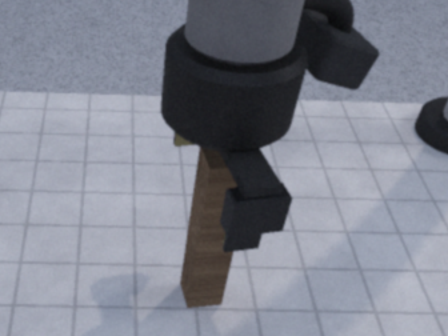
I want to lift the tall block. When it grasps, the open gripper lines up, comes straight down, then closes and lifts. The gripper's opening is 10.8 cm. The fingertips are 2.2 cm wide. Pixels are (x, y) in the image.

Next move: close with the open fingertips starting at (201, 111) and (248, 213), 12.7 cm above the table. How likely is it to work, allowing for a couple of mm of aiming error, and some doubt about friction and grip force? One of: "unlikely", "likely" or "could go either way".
could go either way
